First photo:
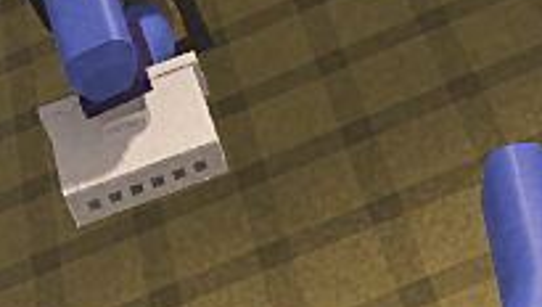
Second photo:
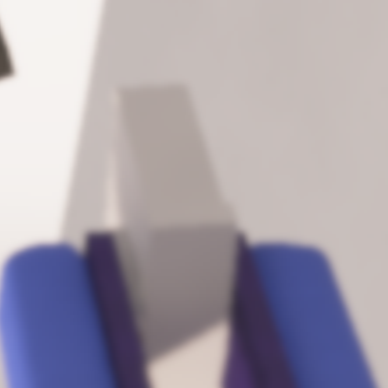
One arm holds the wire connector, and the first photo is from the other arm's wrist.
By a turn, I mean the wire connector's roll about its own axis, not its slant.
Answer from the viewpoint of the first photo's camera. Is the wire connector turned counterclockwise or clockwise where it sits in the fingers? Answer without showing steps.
Clockwise
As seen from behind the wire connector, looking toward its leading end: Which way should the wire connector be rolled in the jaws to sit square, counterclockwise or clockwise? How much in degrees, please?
4.5 deg clockwise
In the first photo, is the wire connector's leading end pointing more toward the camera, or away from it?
Toward
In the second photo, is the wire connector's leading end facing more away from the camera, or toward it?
Away
